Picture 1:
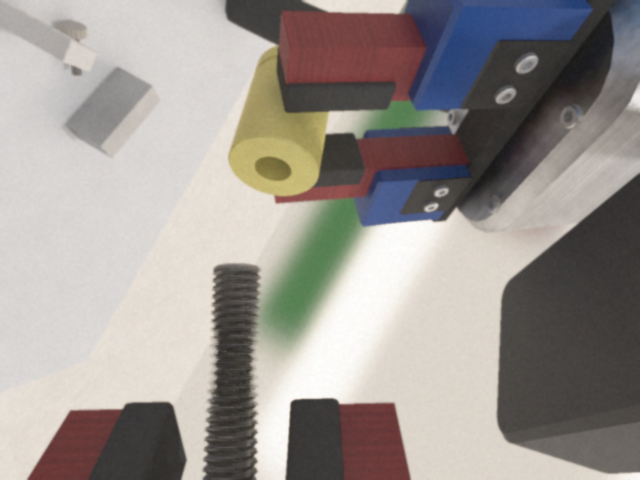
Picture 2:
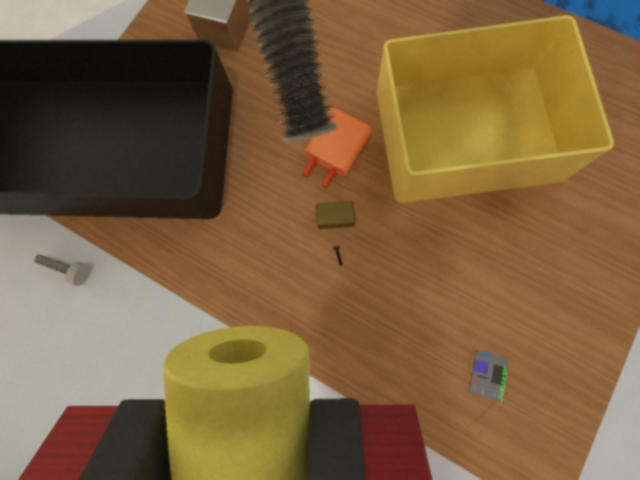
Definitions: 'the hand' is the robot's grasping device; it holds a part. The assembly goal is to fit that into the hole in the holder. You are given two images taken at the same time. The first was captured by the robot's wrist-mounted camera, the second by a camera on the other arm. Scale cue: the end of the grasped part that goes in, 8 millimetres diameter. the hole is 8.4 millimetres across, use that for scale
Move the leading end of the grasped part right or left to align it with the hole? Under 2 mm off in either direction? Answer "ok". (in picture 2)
Left
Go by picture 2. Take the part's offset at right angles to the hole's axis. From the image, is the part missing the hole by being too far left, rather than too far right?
No
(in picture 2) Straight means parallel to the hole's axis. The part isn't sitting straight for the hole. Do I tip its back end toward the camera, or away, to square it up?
Away
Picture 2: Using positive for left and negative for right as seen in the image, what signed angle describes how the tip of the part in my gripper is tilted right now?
-14°
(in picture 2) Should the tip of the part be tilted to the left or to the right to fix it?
The tip should be tilted to the left.
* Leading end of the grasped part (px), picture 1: (237, 267)
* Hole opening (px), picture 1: (273, 169)
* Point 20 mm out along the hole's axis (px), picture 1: (254, 246)
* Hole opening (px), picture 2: (237, 350)
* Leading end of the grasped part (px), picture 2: (310, 135)
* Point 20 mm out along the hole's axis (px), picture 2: (231, 212)
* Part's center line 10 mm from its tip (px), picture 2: (291, 57)
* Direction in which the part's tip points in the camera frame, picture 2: [0.24, 0.92, 0.31]
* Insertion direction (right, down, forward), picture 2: [0.02, 0.99, 0.14]
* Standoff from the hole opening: 30 mm
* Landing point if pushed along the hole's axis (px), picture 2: (314, 347)
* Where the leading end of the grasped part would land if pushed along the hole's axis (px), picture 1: (271, 133)
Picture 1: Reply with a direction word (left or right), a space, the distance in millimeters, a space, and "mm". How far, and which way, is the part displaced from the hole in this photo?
left 2 mm
